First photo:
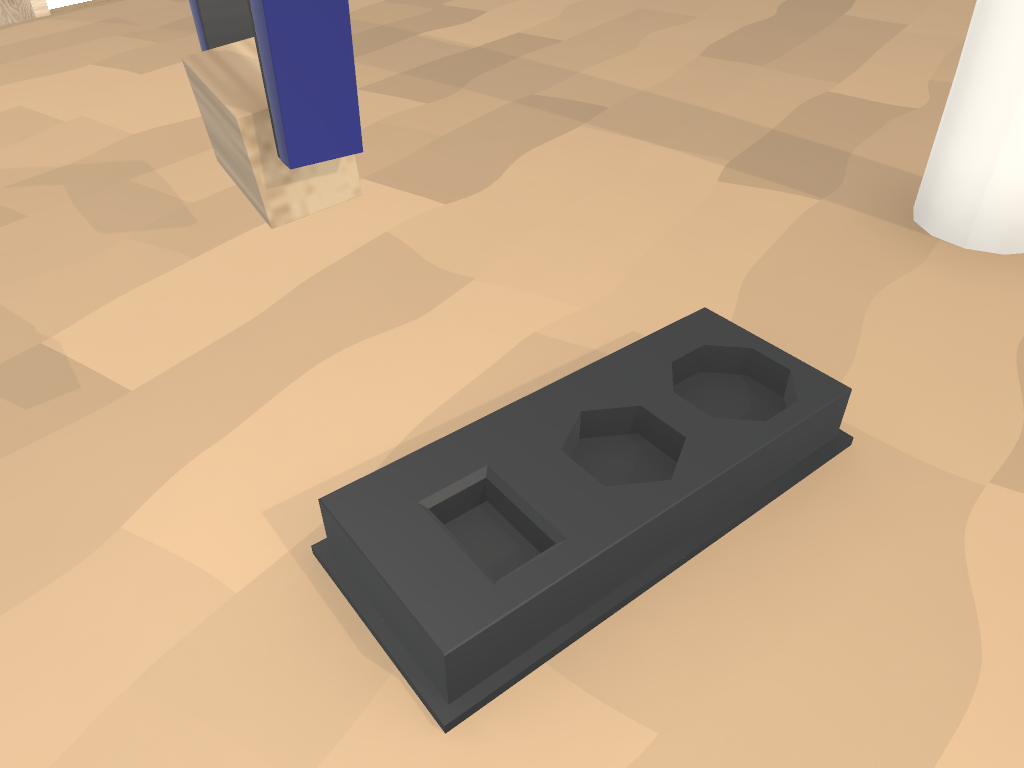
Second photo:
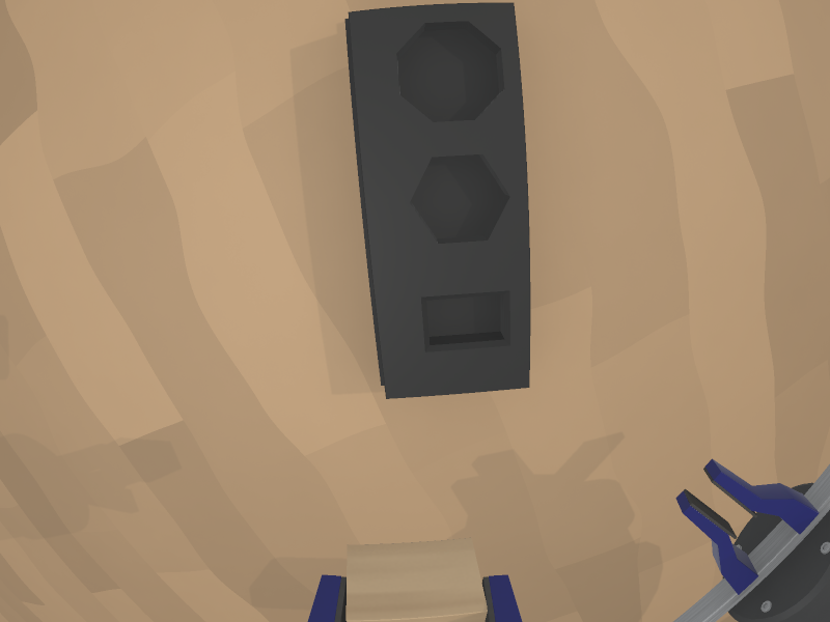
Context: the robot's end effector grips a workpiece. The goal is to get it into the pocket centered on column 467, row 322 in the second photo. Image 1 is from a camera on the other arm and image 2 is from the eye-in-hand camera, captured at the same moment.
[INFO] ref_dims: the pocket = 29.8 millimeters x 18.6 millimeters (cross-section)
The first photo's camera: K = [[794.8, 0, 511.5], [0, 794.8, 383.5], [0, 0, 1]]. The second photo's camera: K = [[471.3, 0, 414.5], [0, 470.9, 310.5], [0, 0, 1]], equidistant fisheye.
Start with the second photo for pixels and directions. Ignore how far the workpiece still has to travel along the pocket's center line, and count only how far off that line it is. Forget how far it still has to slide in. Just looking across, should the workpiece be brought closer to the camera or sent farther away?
closer
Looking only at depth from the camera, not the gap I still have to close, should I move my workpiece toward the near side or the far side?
Toward the near side.
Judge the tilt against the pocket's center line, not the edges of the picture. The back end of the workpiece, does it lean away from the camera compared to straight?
Yes
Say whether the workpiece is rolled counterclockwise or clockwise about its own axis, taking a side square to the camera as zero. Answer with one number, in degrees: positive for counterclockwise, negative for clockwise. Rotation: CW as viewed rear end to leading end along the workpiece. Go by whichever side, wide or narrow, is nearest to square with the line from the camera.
-3
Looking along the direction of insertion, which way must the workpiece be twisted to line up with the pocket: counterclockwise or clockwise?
counterclockwise
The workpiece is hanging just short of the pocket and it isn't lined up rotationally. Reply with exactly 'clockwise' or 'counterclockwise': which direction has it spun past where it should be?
clockwise
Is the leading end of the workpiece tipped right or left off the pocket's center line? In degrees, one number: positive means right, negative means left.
-4
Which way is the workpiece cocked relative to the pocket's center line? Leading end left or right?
left
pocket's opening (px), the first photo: (490, 520)
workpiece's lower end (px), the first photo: (287, 177)
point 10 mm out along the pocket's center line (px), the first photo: (489, 492)
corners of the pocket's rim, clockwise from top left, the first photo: (428, 503), (485, 472), (556, 538), (496, 575)
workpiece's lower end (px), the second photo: (409, 562)
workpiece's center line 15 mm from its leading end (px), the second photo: (415, 615)
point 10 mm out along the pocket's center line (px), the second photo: (469, 331)
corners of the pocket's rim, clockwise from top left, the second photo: (426, 301), (504, 296), (505, 341), (429, 347)
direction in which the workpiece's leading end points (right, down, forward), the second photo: [-0.09, -0.42, 0.91]
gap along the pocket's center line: 91.7 mm
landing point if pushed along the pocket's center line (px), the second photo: (412, 388)
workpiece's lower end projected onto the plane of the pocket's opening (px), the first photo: (352, 515)
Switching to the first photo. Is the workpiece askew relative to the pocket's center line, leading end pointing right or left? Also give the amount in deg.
right, 4°
